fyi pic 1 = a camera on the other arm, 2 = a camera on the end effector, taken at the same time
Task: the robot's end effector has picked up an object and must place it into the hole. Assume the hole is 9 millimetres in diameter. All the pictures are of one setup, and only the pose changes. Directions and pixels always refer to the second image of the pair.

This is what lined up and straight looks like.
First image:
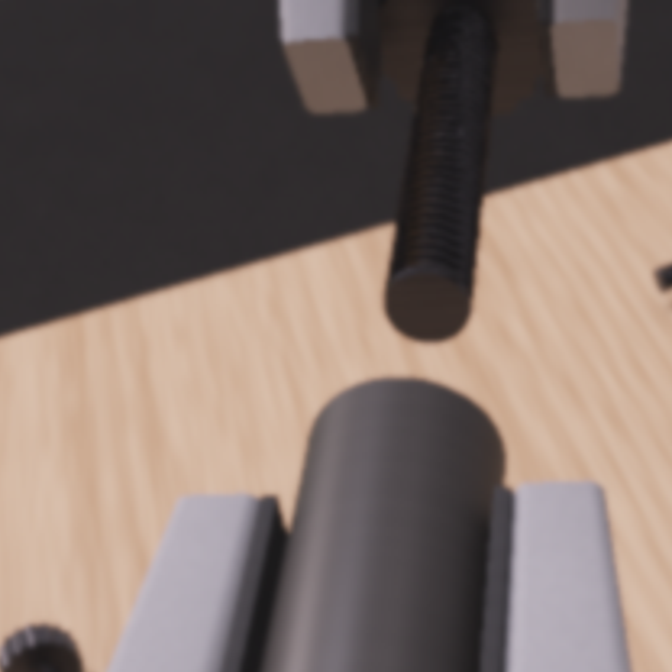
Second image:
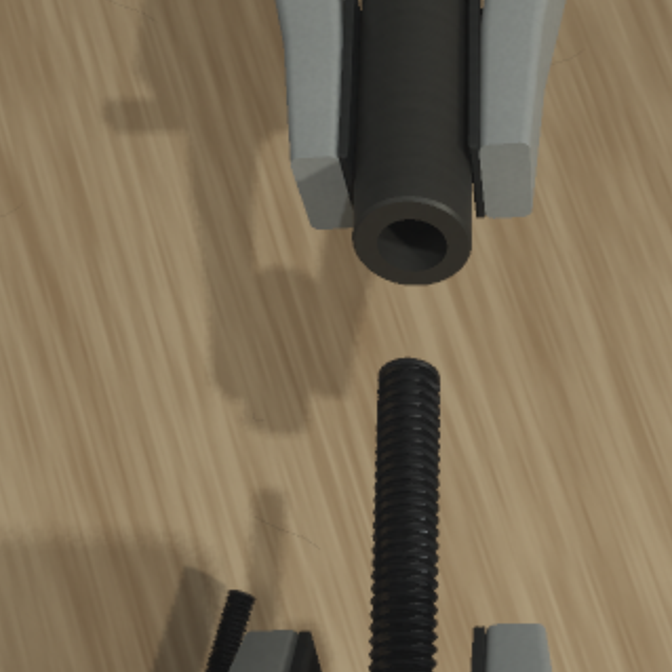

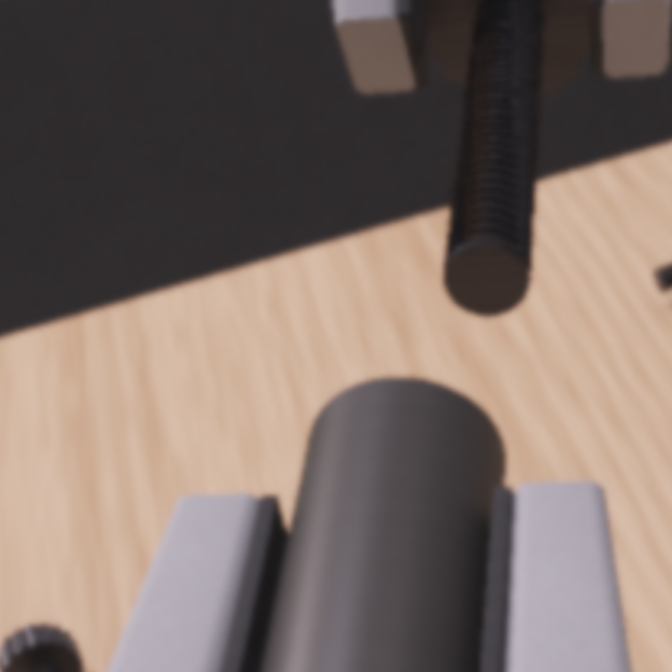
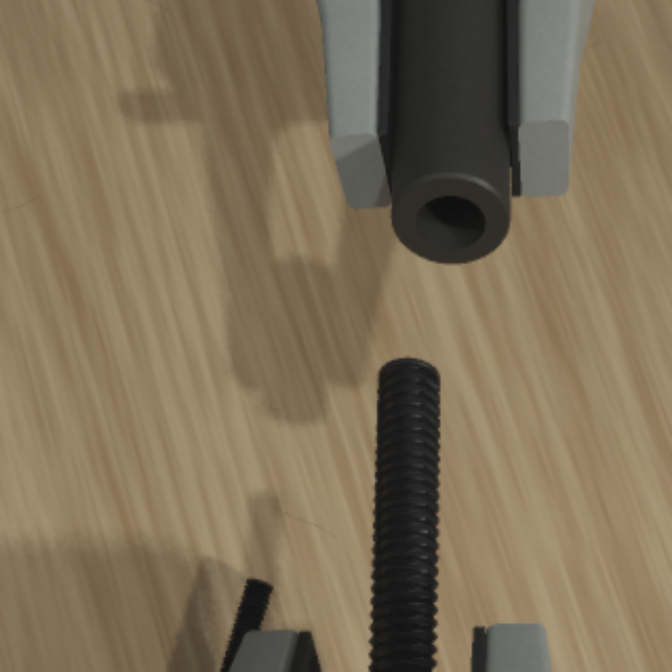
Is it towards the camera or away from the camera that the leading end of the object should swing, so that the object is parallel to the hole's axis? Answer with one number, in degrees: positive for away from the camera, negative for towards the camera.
0

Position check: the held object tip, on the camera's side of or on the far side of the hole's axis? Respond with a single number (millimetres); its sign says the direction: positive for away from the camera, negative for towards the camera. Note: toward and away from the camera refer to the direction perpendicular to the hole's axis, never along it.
0.5
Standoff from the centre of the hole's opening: 22.1 mm

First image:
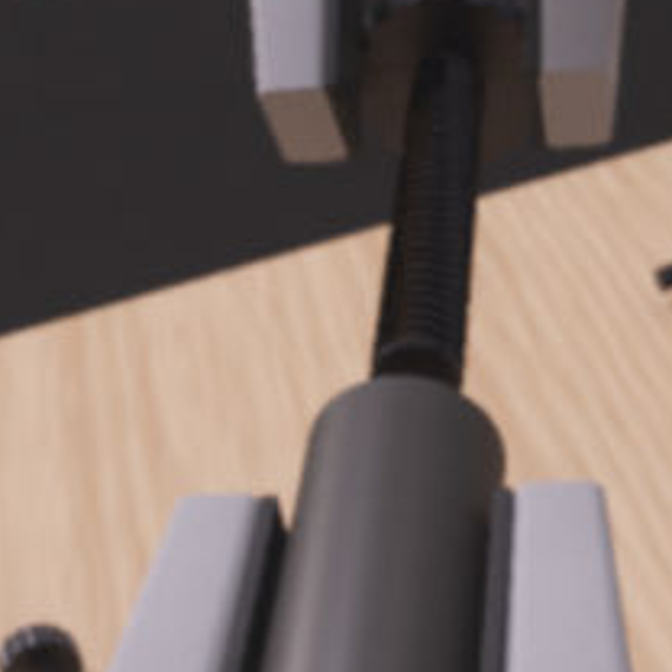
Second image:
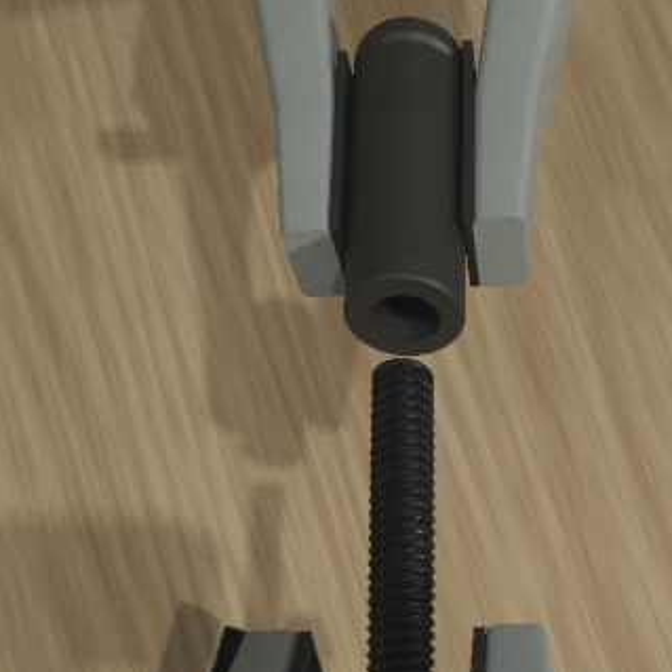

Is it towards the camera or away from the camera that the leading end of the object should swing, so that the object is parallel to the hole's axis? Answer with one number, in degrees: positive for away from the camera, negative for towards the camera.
0

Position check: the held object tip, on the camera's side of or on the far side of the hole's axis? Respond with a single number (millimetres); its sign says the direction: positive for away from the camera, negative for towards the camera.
-0.4
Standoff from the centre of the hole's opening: 8.3 mm
